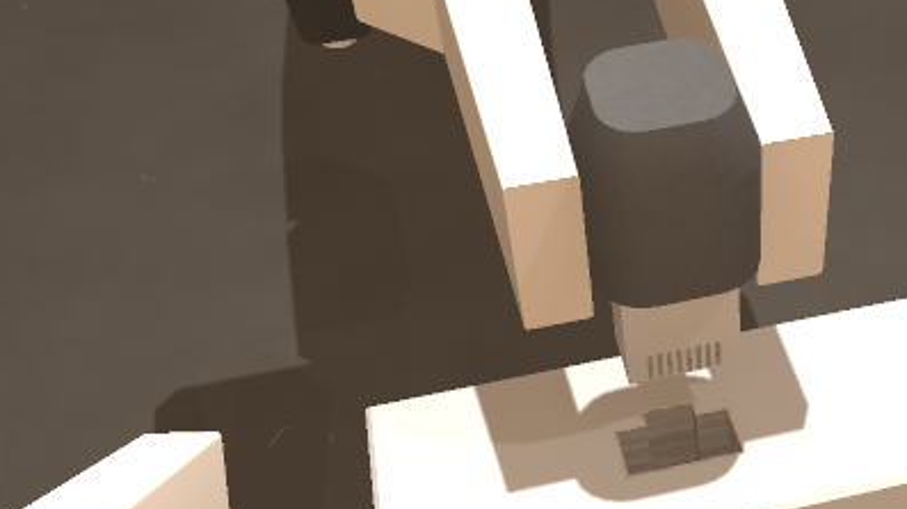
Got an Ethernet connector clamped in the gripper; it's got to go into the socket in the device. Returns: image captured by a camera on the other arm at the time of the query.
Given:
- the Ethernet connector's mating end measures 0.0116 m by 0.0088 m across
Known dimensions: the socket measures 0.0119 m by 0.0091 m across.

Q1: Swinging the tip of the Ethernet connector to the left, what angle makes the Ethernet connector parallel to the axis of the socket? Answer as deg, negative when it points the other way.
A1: -1
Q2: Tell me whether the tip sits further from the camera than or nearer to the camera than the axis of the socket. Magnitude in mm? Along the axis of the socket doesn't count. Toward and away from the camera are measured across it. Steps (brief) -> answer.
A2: Tip at [677, 350], socket at [678, 442]
Gap along the axis ≈ 7.7 mm
Pushed straight in, it lands at [683, 406]
Its miss has a component of 34.6 px further from the camera
Scale that way ≈ 6.3 px/mm
Offset = 34.6 / 6.3 = 5.5 mm
=> further, 5.5 mm
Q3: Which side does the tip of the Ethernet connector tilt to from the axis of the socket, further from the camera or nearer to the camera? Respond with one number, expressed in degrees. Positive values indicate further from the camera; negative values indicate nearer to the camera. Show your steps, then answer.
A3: If it were straight, the Ethernet connector would be seen about 52° from end-on
It's seen about 40° from end-on
Its back end leans 52 - 40 = 12° nearer to the camera, so its tip points further from the camera
=> 12
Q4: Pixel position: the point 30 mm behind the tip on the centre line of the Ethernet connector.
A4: [662, 129]
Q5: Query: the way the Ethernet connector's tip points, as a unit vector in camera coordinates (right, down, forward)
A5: [0.00, 0.64, 0.77]
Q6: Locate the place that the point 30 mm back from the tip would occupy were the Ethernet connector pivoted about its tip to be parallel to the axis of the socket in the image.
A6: [651, 90]
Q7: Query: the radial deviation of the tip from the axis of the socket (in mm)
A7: 5.5 mm
